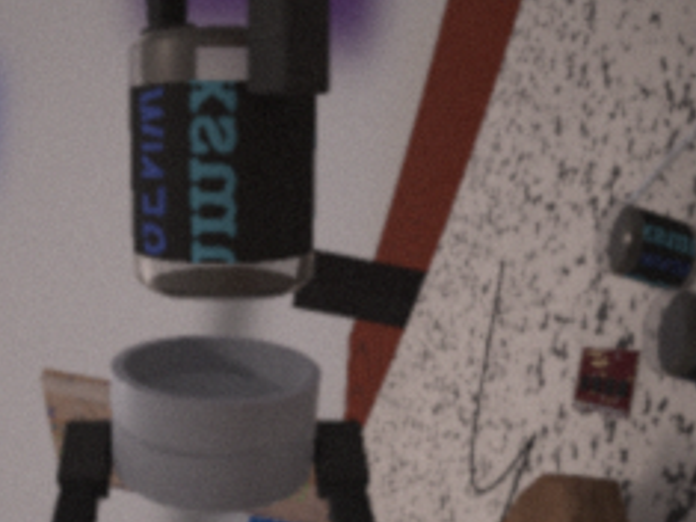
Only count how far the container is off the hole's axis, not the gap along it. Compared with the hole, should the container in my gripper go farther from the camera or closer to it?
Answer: It should go farther from the camera.
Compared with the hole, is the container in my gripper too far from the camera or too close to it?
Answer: It's too close to the camera.
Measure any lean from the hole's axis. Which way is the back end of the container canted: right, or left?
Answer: It's canted left.
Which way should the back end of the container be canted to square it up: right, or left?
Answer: It should be canted right.
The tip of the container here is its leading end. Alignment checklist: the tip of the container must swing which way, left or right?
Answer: left
